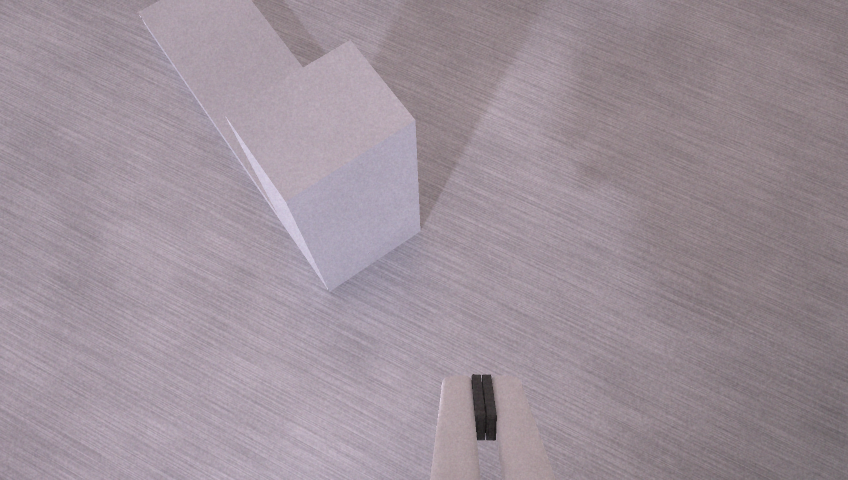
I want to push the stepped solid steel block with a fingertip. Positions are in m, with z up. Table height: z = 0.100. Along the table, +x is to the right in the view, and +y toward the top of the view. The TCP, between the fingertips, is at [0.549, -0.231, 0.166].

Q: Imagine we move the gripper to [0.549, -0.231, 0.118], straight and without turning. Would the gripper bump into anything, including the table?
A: No

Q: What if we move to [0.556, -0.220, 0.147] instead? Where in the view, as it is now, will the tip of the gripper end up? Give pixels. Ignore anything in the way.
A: [501, 355]
